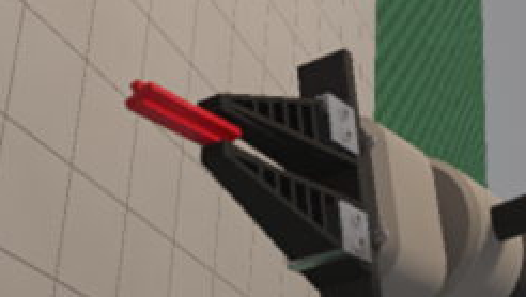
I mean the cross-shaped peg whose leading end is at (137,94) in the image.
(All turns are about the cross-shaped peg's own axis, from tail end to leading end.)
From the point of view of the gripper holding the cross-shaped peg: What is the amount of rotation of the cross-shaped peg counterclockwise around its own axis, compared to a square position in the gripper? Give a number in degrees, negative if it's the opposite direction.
-19

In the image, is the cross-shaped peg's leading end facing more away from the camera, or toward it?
toward
